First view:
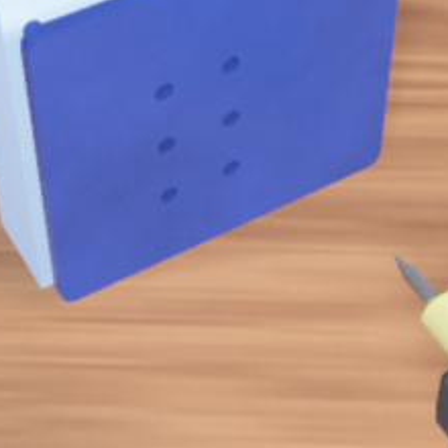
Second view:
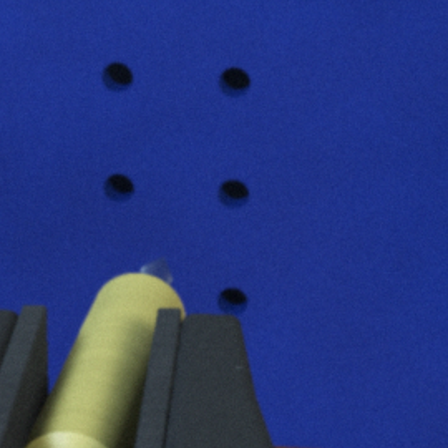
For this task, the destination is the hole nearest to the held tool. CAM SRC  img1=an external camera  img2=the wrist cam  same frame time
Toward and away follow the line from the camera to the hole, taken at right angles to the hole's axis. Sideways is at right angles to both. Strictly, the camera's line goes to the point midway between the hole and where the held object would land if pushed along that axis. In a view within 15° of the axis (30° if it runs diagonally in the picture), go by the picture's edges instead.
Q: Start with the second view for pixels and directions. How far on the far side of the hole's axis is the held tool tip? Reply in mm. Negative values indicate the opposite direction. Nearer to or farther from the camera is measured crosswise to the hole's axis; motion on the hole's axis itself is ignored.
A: 0.6
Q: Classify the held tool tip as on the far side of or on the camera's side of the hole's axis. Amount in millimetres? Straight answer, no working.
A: 0.6 mm to the far side
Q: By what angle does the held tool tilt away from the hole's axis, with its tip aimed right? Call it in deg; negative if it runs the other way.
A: 0
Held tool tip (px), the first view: (395, 256)
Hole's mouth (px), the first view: (231, 65)
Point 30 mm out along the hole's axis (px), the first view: (293, 137)
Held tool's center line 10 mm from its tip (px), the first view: (421, 287)
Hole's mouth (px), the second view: (234, 82)
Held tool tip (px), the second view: (163, 258)
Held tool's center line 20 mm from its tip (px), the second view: (133, 329)
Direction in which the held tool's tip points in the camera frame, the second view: [0.14, -0.27, 0.95]
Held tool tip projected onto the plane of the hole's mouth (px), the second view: (234, 86)
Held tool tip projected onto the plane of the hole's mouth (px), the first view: (230, 67)
